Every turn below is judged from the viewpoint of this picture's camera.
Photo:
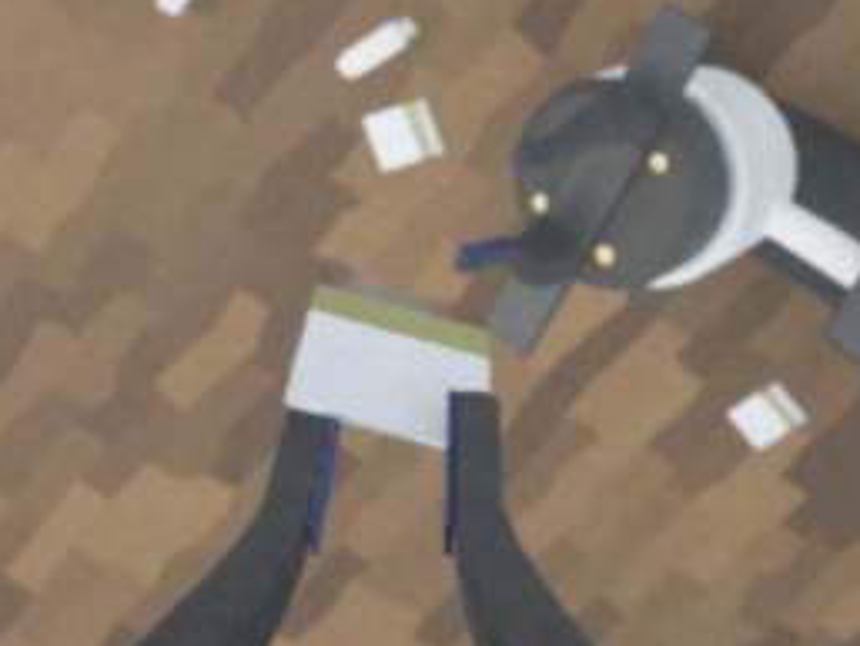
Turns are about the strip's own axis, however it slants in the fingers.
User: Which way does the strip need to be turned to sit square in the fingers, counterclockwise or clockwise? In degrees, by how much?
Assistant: counterclockwise, 18°
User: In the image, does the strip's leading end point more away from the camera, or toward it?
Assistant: away
